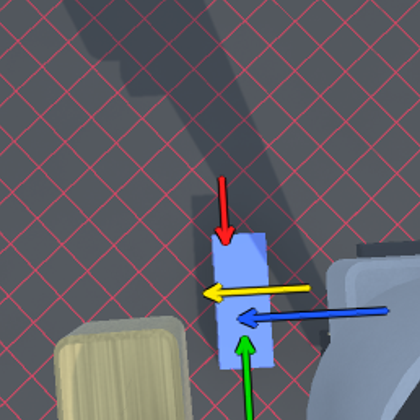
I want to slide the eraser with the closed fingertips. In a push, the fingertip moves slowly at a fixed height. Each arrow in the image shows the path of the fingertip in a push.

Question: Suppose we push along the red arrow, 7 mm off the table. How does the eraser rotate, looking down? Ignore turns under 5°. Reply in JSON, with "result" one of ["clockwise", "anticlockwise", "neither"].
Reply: {"result": "neither"}
